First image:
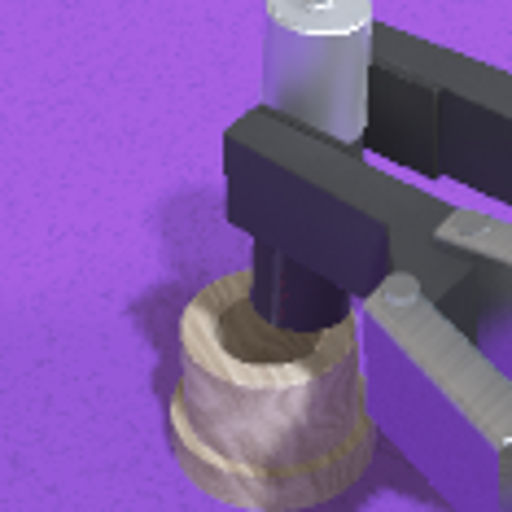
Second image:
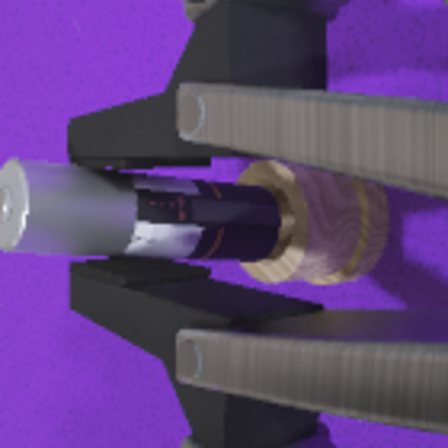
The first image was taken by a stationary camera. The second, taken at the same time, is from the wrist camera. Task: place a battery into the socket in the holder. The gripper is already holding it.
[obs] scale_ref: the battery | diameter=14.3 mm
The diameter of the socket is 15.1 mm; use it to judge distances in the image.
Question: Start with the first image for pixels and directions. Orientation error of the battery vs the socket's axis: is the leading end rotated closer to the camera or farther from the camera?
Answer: closer
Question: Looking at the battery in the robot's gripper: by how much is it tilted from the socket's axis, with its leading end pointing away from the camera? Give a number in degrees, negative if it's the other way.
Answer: -4.0
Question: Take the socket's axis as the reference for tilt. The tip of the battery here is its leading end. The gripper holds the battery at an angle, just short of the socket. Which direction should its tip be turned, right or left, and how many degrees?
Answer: Right, 4.5 degrees
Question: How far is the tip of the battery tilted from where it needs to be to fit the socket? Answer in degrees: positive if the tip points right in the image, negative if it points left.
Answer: -4.5°
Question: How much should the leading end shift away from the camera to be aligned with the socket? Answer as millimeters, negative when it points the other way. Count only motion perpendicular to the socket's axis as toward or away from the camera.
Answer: 3.4
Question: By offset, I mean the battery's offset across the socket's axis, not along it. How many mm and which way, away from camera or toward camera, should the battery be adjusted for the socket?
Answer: 3.4 mm away from the camera.
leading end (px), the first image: (301, 302)
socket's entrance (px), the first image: (268, 324)
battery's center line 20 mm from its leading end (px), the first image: (308, 185)
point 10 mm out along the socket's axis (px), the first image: (266, 270)
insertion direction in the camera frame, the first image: [0.07, 0.84, 0.54]
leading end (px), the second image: (256, 224)
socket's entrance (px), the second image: (264, 221)
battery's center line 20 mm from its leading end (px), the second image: (169, 217)
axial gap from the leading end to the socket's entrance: 7.0 mm
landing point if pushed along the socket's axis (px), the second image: (283, 222)
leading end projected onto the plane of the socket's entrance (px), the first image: (302, 340)
